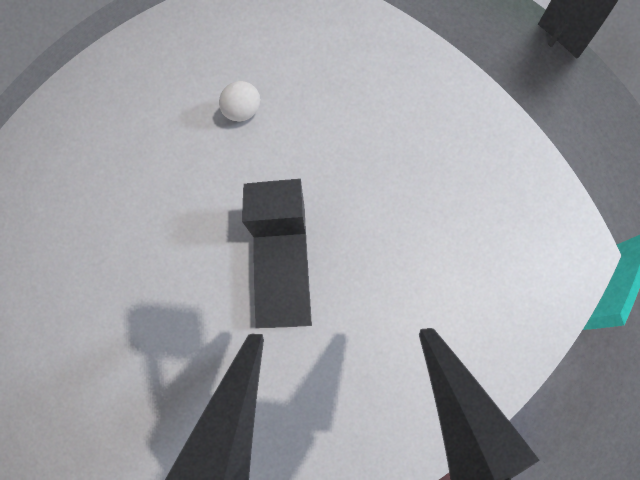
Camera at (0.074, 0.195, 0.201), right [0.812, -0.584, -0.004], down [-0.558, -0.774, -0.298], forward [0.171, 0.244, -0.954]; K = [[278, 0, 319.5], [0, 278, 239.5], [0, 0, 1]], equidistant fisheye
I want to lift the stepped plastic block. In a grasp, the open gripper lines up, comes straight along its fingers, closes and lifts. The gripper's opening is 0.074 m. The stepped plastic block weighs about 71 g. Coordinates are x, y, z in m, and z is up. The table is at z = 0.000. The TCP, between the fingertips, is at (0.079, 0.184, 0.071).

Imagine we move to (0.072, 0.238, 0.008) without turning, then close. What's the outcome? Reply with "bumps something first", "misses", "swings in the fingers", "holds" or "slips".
holds

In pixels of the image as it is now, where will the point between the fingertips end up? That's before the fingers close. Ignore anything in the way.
(283, 275)

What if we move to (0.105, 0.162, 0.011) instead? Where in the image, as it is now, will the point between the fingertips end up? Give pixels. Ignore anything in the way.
(385, 334)

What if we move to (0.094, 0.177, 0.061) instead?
(373, 327)

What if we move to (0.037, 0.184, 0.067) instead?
(271, 384)

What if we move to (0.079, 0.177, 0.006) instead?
(341, 340)

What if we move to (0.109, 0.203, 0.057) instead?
(364, 272)

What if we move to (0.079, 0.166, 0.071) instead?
(366, 367)

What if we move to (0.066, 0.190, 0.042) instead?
(313, 338)
